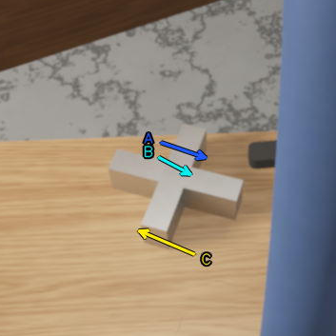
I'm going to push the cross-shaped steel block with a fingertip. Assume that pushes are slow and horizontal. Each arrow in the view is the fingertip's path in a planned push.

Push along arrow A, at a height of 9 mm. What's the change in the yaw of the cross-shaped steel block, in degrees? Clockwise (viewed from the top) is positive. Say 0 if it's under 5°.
33
